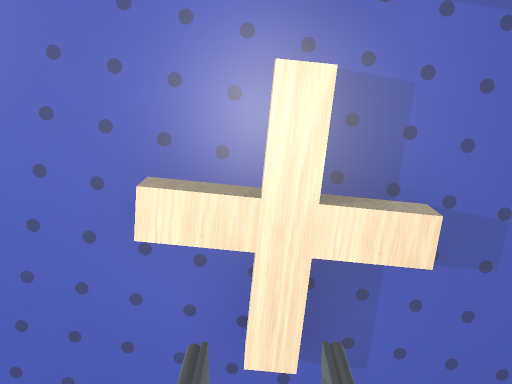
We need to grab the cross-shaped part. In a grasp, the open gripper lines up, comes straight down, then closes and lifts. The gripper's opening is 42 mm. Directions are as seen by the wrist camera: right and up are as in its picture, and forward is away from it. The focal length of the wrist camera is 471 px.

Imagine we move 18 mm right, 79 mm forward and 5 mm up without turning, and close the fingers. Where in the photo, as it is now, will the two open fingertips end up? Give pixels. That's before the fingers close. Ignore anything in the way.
(257, 303) and (335, 302)

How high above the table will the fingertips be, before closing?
13 mm

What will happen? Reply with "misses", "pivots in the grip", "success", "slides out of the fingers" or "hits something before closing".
hits something before closing
